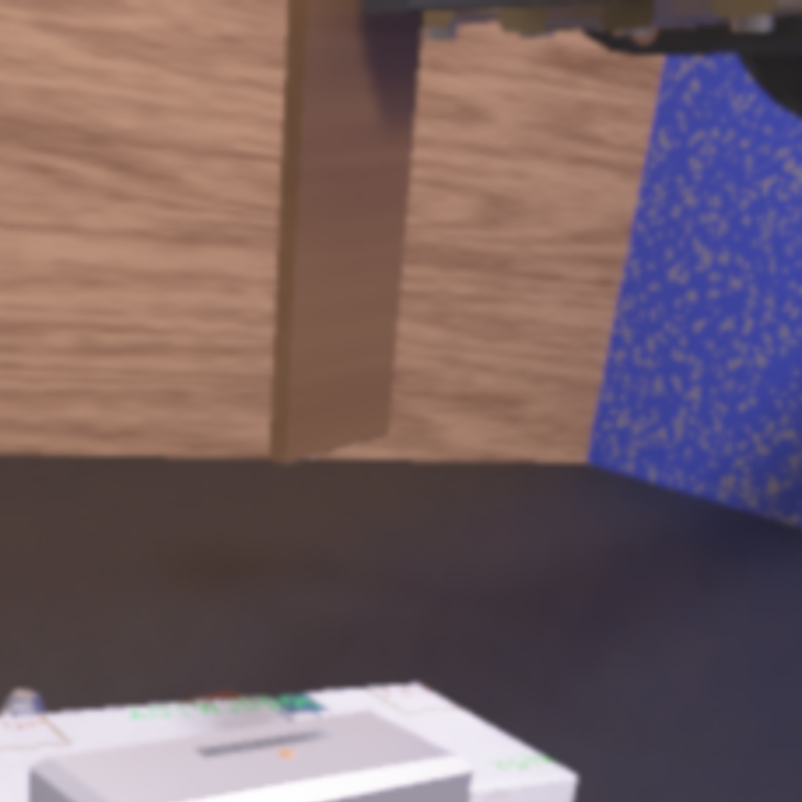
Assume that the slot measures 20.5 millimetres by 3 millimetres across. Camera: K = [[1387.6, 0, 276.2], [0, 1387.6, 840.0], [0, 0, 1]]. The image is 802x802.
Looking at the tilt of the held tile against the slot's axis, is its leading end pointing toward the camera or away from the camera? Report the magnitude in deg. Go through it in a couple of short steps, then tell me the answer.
If it were straight, the held tile would be seen about 81° from end-on
It's seen about 75° from end-on
Its top leans 81 - 75 = 6° toward the camera, so its leading end points away from the camera
Answer: Away, 6°
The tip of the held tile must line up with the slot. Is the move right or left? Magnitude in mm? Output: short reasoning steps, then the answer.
Leading end at (330,447), slot at (266,742)
Gap along the axis ≈ 37.1 mm
Pushed straight in, it lands at (295,738)
Its miss has a component of 28.8 px right
Scale that way ≈ 7.74 px/mm
Offset = 28.8 / 7.74 = 3.7 mm
Answer: Left, 3.7 mm
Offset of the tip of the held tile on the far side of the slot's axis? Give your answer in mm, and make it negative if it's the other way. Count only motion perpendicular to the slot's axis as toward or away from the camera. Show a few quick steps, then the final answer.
Leading end at (330,447), slot at (266,742)
Gap along the axis ≈ 37.1 mm
Pushed straight in, it lands at (295,738)
Its miss has a component of 8.1 px away from the camera
Scale that way ≈ 2.7 px/mm
Offset = 8.1 / 2.7 = 3.0 mm
Answer: 3.0
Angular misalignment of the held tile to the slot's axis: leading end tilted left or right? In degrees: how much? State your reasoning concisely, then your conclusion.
Leading end at (330,447)
30 mm back along its center line: (348,169)
If it were straight, that would be at (364,169)
The difference has a component of 16.2 px left
At about 9.16 px/mm, that's 16.2 / 9.16 = 1.8 mm
Its top leans asin(1.8 / 30) = 3° that way, so its leading end points right
Answer: Right, 3°
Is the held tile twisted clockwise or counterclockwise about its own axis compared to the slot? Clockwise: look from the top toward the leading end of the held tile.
Counterclockwise
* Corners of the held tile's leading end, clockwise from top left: (268,460), (372,431), (388,435), (285,465)
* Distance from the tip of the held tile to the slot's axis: 4.8 mm
